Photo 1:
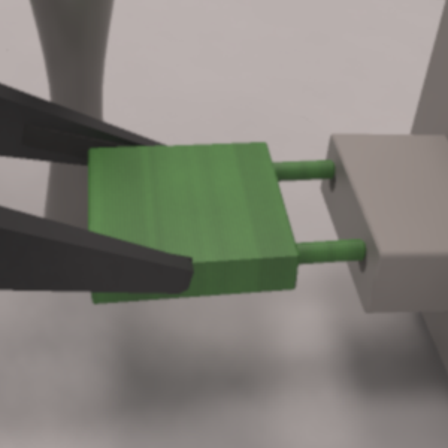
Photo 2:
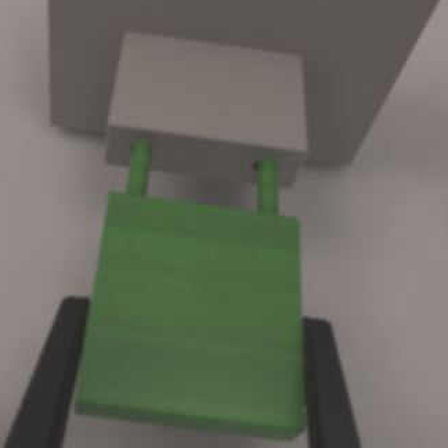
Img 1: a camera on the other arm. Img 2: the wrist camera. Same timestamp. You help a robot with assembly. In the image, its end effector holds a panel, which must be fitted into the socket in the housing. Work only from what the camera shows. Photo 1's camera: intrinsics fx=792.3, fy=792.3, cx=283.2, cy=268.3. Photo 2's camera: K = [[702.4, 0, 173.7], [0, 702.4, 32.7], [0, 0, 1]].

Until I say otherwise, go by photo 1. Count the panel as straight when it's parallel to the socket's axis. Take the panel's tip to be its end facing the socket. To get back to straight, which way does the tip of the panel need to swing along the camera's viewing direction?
Away from the camera
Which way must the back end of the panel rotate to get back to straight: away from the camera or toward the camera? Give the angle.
Toward the camera, 2°
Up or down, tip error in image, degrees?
Up 3°
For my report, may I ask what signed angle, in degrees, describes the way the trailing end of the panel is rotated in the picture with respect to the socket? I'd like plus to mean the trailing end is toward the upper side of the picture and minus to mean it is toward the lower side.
-3°
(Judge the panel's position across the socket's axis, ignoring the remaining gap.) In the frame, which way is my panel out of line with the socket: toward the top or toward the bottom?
top
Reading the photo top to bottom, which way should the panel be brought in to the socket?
Toward the bottom
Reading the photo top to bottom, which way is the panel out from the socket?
Toward the top
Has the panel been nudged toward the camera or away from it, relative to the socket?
Toward it
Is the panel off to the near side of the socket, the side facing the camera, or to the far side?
near
